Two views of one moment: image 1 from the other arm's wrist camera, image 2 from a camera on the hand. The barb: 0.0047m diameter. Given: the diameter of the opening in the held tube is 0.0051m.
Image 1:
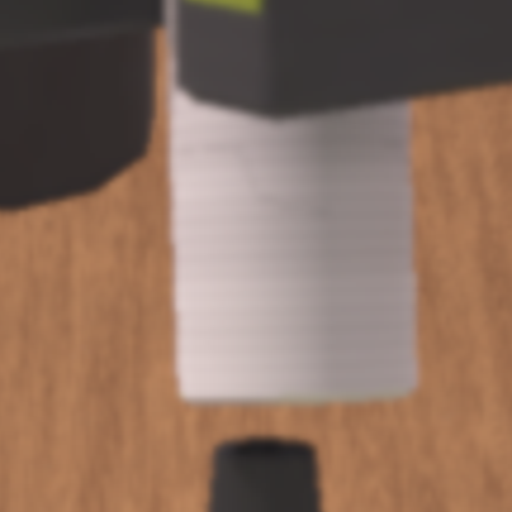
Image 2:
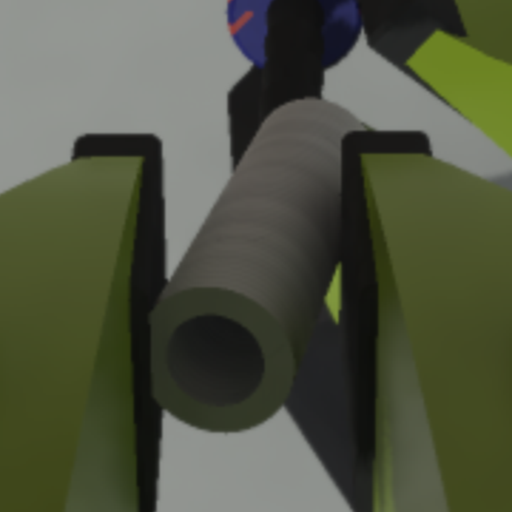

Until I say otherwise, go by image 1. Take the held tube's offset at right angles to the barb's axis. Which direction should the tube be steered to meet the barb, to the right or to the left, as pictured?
It should be steered to the left.
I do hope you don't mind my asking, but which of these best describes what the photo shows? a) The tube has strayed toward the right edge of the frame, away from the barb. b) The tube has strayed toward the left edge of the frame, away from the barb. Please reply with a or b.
a
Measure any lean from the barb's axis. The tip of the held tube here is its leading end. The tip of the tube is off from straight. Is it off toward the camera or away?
toward
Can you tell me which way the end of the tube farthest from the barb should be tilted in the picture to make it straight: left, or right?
Right
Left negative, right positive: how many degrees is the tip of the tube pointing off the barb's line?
2.1°
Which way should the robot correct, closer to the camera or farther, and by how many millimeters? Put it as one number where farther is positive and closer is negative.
+1.2 mm
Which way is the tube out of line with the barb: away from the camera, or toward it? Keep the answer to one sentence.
It is out of line toward the camera.
